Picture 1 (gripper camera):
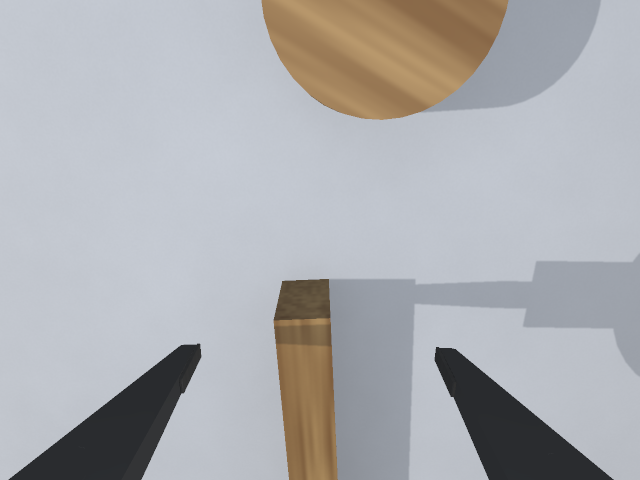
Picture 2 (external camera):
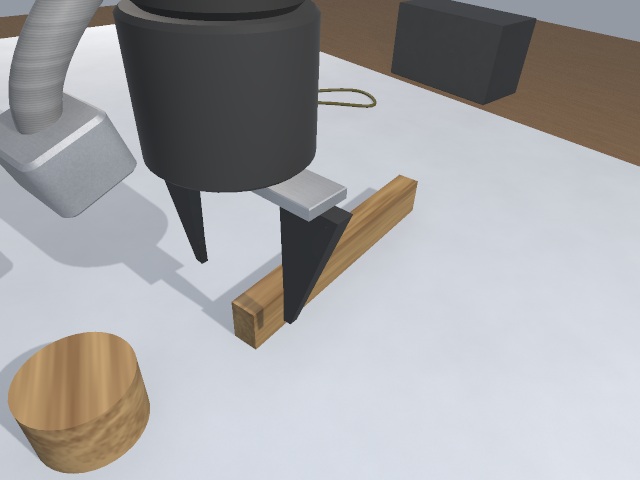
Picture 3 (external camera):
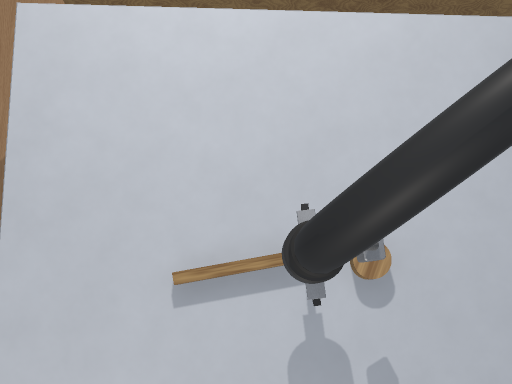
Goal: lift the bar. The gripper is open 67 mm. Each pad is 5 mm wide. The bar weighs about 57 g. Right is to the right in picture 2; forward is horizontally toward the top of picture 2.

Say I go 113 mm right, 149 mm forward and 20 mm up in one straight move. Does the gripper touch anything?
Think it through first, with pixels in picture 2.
Path of the gripper's tip: (243, 288) to (409, 145)
Height above the table: 36 mm to 57 mm
Nothing is in the way.
Answer: No.
